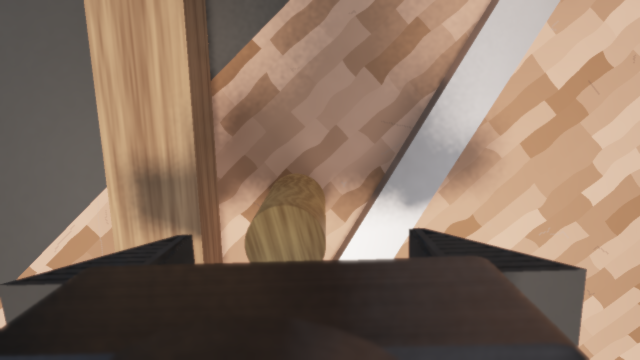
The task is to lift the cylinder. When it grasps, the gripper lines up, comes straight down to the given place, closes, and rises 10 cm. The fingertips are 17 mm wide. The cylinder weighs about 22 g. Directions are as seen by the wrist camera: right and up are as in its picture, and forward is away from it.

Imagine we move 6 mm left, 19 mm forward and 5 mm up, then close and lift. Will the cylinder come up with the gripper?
Yes

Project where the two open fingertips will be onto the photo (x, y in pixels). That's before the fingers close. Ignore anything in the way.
(195, 234) and (382, 228)

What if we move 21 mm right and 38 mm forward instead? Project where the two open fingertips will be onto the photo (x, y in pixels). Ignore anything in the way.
(266, 240) and (434, 235)

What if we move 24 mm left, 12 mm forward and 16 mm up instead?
(144, 210) and (340, 204)

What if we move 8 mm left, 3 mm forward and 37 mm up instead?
(175, 153) and (384, 147)
